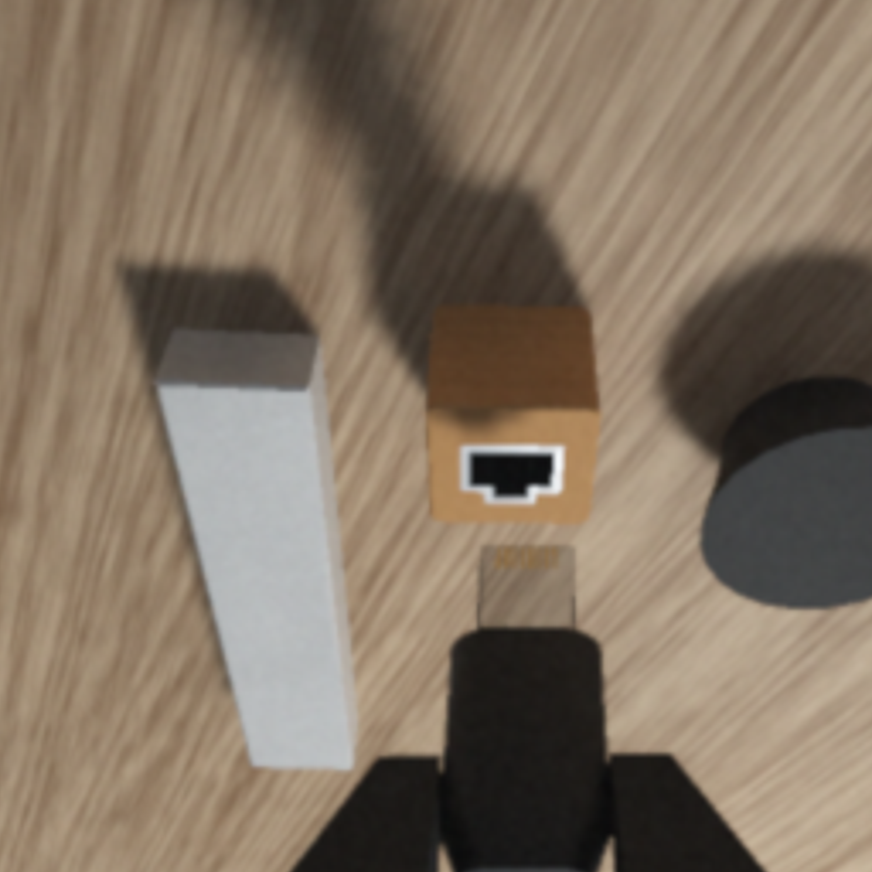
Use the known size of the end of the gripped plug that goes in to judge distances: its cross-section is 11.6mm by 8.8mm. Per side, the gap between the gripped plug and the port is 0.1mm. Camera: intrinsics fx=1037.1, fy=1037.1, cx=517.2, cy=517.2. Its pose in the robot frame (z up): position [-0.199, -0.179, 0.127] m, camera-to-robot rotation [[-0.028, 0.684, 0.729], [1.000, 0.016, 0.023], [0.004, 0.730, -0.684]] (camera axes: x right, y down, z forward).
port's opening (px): (511, 469)
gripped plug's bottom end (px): (526, 561)
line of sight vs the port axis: 44 degrees
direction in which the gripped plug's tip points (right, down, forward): [0.01, -0.73, 0.68]
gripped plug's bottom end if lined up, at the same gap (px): (511, 552)
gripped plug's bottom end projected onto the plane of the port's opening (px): (525, 478)
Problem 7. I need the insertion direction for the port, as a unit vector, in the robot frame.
[0.00, 0.00, -1.00]
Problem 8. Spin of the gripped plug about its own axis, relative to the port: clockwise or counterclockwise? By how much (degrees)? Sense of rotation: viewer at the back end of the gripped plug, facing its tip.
counterclockwise, 2 degrees
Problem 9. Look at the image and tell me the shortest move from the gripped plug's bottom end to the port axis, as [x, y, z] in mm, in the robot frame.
[-1.7, -2.0, 0.0]
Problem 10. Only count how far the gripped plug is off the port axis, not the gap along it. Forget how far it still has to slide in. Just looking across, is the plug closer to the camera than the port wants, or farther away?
farther away
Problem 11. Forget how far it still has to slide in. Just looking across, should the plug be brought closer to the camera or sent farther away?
closer
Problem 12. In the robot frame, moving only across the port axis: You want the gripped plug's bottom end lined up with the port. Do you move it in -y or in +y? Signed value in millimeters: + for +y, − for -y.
-2.0
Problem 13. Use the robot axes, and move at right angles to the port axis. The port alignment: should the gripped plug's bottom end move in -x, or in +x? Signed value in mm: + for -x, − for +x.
1.7
